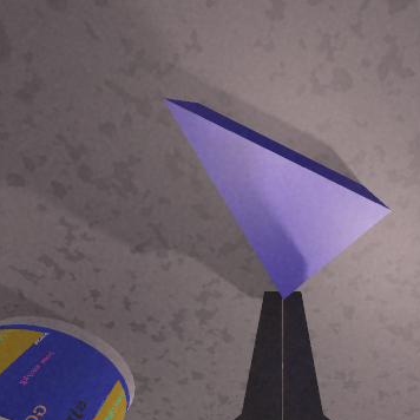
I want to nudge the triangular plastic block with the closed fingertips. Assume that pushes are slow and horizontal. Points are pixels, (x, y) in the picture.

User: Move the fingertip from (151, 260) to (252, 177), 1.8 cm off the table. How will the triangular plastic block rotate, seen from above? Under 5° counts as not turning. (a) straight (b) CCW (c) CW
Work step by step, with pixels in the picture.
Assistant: In the picture, it goes mostly right.
The center of mass is at (284, 197). Projected to the push's height, it's at (284, 202).
The push's line passes above the center of mass.
Pushing right, above the center of mass, turns it clockwise.
Answer: c
